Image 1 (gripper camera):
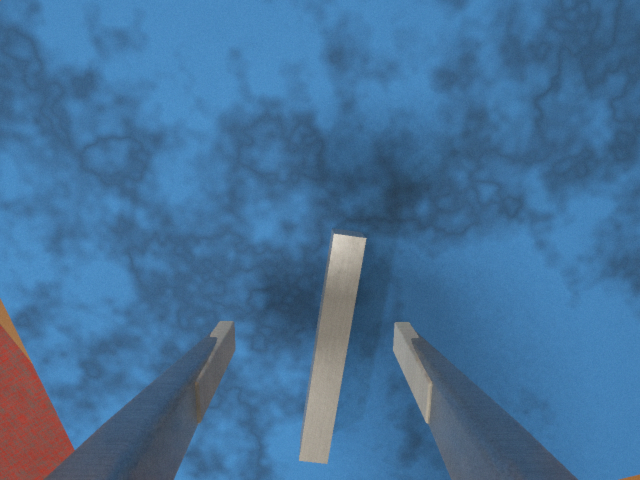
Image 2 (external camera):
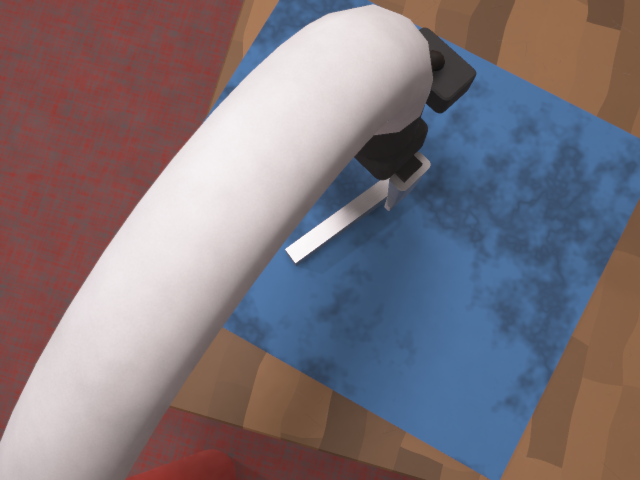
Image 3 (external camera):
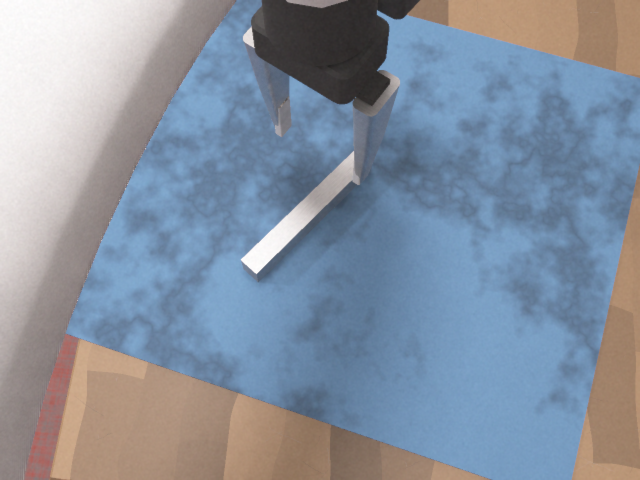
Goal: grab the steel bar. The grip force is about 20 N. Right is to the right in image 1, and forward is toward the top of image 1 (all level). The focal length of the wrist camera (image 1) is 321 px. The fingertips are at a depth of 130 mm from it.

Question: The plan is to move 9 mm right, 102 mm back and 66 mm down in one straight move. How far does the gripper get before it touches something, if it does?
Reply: About 102 mm
